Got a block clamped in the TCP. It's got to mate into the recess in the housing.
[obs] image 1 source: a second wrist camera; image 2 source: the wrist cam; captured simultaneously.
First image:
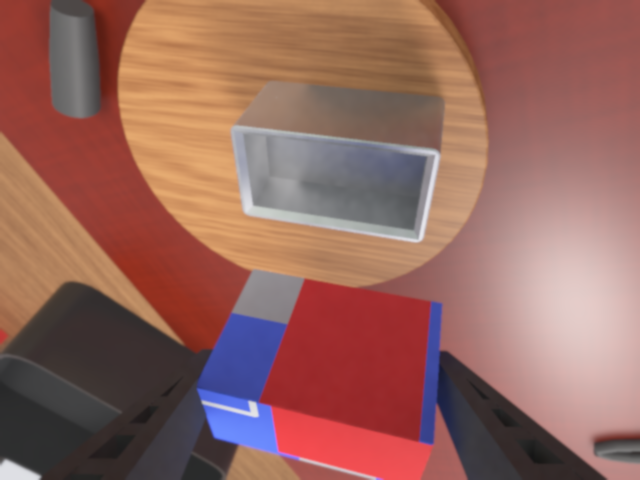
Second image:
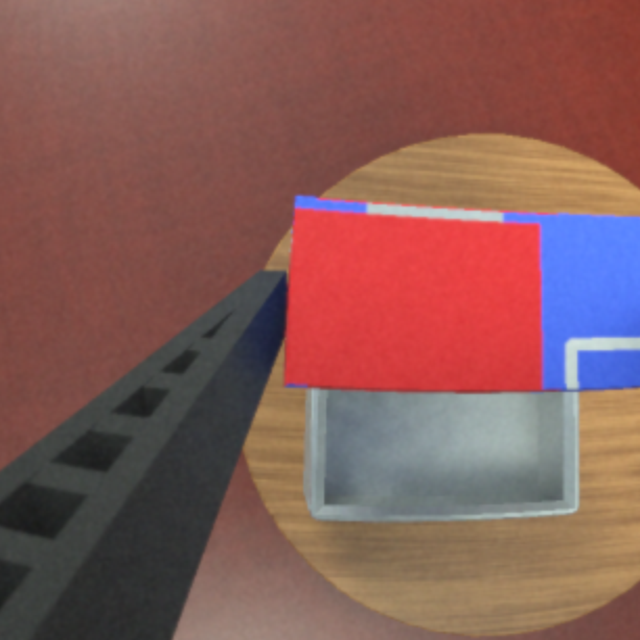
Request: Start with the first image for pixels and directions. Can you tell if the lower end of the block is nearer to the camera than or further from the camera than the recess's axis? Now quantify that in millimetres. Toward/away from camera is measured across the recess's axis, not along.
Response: 20.3 mm further
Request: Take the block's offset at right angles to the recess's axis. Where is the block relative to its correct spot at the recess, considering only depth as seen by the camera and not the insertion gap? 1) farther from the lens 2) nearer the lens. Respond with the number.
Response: 1
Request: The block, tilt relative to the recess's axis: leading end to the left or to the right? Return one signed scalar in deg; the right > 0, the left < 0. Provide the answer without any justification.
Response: 0
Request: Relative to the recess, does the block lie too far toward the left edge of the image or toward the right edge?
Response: It lies too far toward the right edge.
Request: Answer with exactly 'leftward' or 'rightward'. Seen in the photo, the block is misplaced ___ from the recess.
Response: rightward
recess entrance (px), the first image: x=329, y=187
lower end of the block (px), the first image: x=342, y=313
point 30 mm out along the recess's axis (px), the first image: x=299, y=262
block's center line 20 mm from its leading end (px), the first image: x=325, y=379
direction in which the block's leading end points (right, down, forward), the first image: [0.25, -0.66, 0.71]
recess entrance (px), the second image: x=450, y=447
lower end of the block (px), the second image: x=429, y=324
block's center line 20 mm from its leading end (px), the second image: x=456, y=311
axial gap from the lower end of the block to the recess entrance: 24.4 mm
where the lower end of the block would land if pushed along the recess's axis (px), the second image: x=405, y=335
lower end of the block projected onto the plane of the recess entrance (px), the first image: x=359, y=252
